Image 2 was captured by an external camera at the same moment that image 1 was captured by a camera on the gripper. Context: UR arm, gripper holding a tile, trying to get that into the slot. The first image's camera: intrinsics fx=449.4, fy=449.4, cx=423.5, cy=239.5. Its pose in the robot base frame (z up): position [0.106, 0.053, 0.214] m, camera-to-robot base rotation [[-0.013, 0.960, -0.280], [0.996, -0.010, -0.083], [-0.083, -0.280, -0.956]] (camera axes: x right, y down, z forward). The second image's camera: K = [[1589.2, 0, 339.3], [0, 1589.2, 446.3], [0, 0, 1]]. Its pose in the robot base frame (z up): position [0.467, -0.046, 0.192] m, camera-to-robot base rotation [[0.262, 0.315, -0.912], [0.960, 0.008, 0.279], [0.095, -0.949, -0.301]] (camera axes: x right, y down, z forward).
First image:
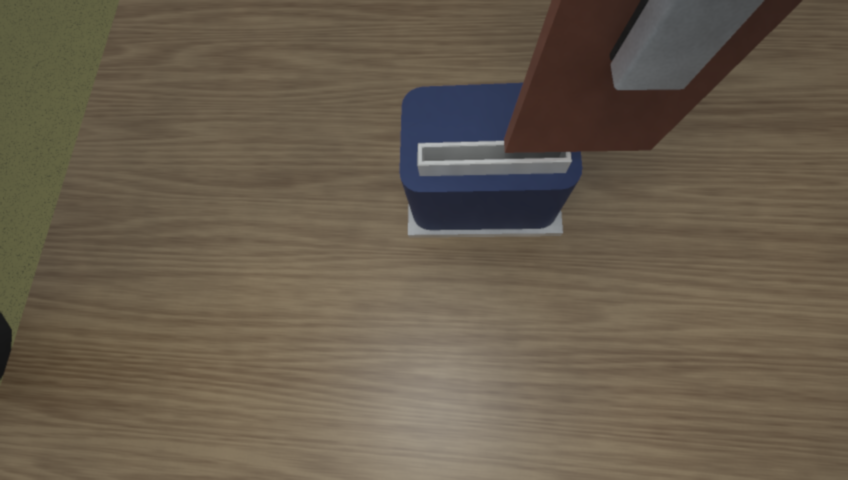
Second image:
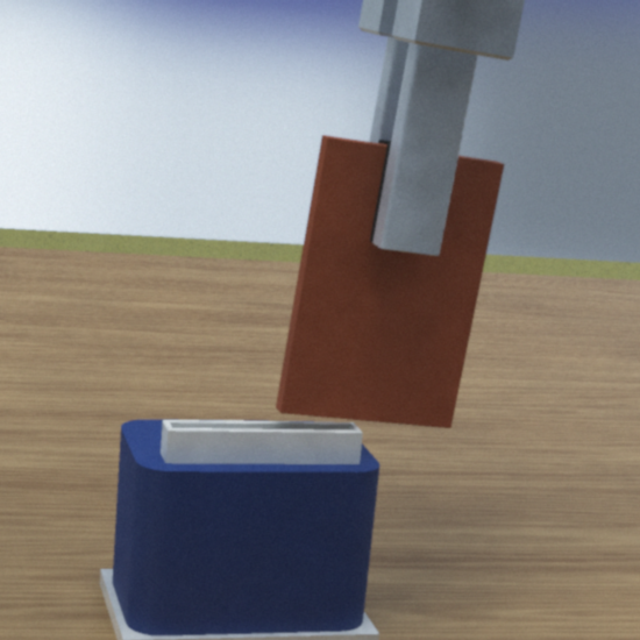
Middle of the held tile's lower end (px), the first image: (576, 145)
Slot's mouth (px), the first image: (493, 151)
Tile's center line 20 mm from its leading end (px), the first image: (596, 116)
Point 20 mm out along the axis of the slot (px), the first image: (496, 125)
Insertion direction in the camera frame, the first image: [0.08, 0.28, 0.96]
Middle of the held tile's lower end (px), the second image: (364, 418)
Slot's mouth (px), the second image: (263, 425)
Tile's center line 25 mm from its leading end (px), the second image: (379, 339)
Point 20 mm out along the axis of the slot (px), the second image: (269, 361)
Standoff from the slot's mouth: 2.5 mm
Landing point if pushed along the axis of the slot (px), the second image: (363, 426)
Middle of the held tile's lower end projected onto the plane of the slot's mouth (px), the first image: (575, 148)
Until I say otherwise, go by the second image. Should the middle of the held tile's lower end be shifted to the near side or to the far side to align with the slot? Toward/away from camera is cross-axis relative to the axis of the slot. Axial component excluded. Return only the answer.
Near side
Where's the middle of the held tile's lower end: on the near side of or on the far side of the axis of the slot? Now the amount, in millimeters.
Far side, 9.3 mm
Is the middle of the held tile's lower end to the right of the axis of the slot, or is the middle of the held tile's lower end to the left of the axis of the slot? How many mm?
Right, 30.2 mm
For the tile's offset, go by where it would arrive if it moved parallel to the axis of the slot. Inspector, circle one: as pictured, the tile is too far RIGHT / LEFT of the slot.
Right
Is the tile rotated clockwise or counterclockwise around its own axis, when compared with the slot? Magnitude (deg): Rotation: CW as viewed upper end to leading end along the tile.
Counterclockwise, 2°
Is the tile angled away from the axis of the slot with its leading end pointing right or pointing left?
Left
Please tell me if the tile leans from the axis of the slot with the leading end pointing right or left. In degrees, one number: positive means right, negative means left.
-5
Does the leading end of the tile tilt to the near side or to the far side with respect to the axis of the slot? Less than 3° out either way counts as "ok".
ok
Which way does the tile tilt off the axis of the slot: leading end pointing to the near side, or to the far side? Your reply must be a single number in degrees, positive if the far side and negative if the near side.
-2
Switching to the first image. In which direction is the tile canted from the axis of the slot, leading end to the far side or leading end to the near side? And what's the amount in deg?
Near side, 2°
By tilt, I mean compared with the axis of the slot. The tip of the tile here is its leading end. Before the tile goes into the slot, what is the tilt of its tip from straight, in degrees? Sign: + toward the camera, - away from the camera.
+2°
